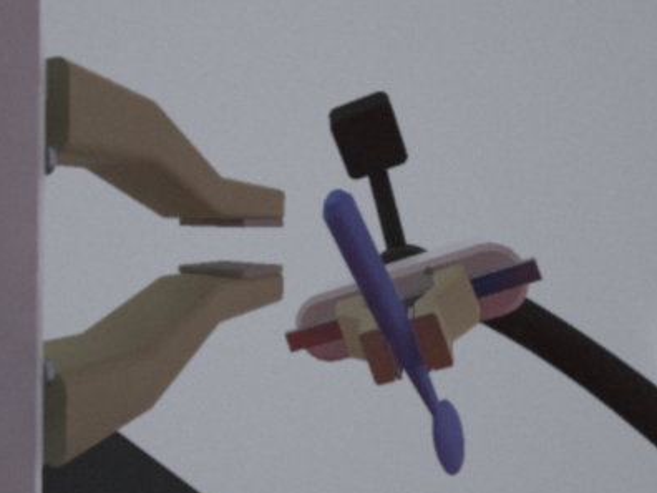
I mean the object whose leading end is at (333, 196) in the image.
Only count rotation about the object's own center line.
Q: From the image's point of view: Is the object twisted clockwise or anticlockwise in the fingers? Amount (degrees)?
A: 27.0° clockwise
